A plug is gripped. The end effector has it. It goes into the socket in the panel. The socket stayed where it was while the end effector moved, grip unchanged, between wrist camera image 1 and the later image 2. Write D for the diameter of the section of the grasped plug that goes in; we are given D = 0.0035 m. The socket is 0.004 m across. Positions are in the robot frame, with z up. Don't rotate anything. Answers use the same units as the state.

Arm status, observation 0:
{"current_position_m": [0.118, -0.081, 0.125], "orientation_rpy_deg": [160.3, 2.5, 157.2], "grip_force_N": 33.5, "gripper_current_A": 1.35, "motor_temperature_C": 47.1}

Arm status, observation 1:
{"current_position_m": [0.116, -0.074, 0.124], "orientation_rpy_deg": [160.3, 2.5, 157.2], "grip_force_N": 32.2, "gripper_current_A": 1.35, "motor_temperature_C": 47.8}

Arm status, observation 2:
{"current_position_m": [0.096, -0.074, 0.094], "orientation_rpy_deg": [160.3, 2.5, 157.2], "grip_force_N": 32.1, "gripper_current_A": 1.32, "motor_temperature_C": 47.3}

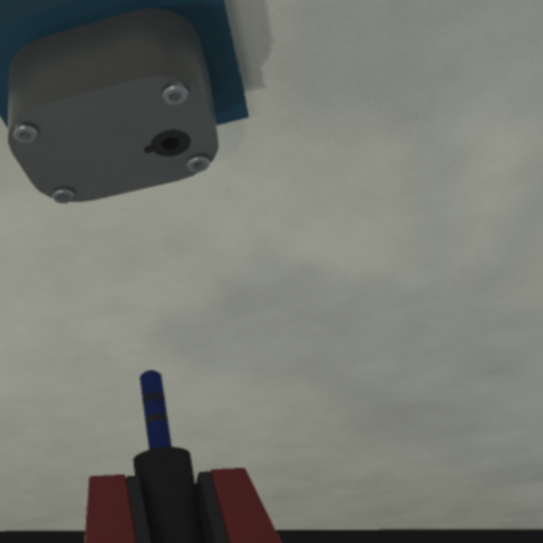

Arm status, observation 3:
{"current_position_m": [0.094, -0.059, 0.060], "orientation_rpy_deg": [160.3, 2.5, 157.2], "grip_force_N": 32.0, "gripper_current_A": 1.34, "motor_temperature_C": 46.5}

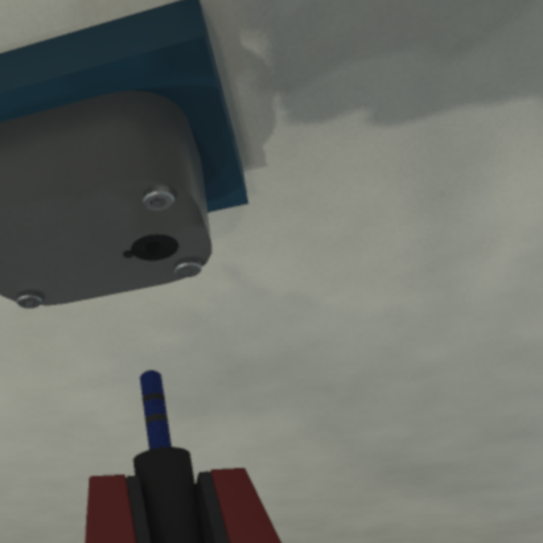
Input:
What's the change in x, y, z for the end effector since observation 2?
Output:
[-0.002, 0.015, -0.034]

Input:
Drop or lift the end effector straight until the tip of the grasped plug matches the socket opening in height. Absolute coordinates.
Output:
[0.094, -0.059, 0.034]

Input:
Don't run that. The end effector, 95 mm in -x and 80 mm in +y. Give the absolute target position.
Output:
[-0.001, 0.021, 0.060]
